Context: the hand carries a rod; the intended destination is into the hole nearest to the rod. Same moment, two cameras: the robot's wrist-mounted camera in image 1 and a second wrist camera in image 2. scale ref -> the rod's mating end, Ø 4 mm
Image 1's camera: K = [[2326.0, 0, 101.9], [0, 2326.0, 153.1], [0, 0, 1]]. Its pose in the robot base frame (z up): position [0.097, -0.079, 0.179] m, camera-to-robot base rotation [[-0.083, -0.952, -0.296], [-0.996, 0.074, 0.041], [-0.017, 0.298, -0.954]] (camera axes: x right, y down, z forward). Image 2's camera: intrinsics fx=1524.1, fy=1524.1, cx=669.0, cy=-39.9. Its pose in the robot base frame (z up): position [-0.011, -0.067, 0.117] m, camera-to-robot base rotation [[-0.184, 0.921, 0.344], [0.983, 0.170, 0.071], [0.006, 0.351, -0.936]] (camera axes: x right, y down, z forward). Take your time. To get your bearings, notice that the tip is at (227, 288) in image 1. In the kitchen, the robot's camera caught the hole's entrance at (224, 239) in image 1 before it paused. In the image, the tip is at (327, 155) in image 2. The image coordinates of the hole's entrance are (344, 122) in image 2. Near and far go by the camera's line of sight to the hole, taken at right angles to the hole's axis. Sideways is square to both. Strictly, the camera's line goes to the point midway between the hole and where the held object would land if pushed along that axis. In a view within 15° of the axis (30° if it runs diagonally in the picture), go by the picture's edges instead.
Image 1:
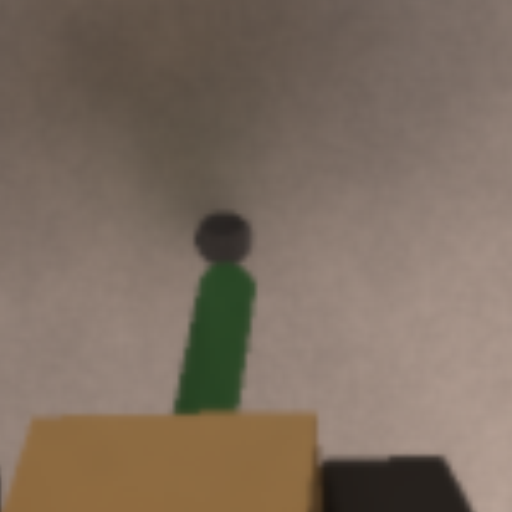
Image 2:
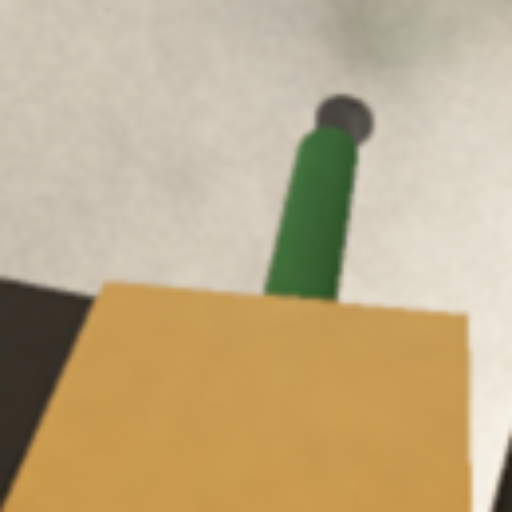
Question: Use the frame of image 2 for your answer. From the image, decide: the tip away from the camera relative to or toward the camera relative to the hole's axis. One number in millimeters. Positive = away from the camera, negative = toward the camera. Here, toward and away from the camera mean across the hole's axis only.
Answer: -1
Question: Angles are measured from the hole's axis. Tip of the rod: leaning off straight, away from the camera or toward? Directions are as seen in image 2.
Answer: Away
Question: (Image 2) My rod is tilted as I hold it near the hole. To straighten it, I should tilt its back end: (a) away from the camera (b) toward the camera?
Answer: a
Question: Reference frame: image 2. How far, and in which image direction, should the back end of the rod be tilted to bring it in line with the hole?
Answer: 5° to the left
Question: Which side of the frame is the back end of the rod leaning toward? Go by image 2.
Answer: Right
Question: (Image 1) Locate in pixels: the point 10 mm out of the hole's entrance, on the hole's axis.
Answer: (229, 288)
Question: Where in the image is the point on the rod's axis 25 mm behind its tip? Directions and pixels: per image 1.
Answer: (195, 468)
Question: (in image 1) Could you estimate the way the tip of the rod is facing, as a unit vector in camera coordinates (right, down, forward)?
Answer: [0.12, -0.38, 0.92]
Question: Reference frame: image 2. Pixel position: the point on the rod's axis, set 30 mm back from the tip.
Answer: (277, 416)
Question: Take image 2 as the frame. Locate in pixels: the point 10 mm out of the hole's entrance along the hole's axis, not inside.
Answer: (314, 191)
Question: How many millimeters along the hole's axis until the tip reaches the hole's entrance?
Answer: 7 mm
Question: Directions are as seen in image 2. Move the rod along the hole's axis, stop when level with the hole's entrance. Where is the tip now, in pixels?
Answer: (347, 108)
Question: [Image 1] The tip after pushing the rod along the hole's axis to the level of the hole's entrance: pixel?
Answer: (223, 254)
